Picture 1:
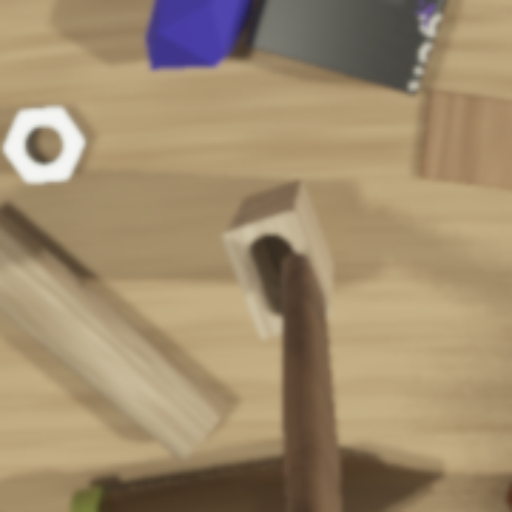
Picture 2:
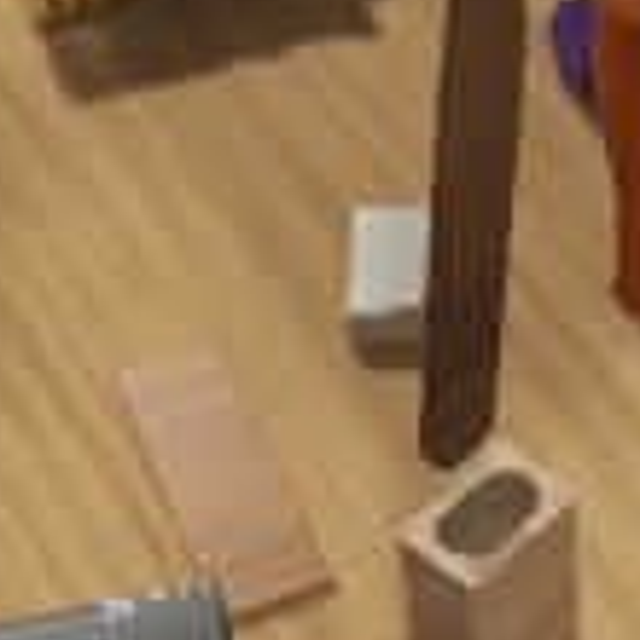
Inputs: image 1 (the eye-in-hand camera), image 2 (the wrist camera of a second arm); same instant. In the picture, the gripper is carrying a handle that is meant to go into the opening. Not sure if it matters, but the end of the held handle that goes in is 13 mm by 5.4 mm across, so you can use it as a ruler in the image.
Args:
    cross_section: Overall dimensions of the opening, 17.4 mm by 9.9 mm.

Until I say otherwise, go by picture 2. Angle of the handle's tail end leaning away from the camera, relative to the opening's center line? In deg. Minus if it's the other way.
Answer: +6

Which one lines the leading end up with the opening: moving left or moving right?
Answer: Right

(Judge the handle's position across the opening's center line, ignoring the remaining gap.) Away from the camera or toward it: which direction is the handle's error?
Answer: Away from the camera.

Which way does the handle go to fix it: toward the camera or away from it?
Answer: Toward the camera, 4.1 mm.

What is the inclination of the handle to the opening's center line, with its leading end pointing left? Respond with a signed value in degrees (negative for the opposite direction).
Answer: +6

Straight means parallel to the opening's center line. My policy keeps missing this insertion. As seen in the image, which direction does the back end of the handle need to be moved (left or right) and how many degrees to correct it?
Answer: Left, 6 degrees
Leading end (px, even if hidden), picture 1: [303, 276]
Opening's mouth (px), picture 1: [277, 275]
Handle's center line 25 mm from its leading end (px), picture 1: [306, 329]
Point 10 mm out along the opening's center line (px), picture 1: [274, 287]
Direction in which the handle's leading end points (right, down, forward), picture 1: [0.00, -0.55, 0.83]
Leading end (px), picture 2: [455, 456]
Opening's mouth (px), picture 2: [487, 513]
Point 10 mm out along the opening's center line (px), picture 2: [484, 468]
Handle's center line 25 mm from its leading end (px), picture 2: [464, 320]
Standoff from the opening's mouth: 8.2 mm
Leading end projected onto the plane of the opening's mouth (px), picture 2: [458, 492]
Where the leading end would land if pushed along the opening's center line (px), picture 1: [305, 267]
